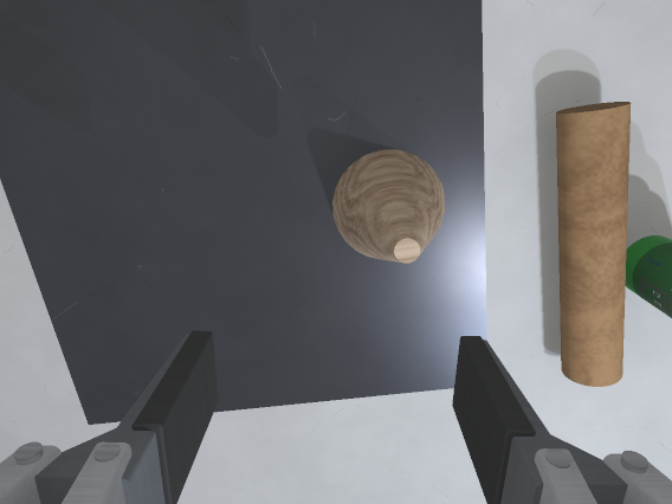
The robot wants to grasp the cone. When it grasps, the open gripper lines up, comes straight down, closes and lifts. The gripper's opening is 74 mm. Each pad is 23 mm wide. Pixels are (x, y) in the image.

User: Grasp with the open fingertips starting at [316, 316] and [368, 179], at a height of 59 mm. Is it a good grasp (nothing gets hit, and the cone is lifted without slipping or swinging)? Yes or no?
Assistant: No
